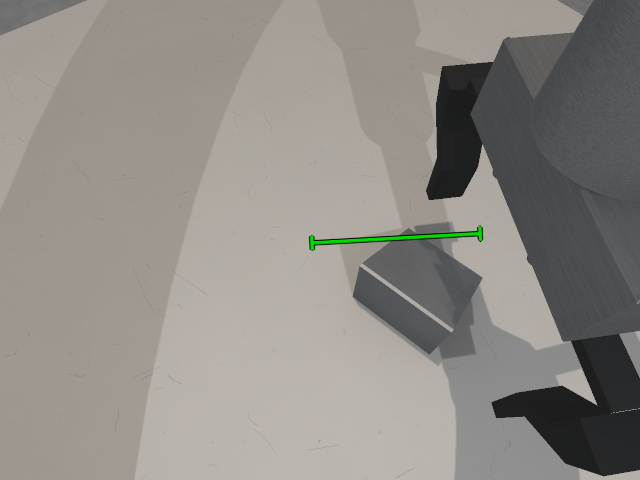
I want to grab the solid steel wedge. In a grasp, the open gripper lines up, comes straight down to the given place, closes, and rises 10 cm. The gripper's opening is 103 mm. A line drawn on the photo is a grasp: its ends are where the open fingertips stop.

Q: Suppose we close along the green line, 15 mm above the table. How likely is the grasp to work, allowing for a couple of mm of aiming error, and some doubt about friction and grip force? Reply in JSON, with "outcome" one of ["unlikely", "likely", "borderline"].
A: {"outcome": "unlikely"}
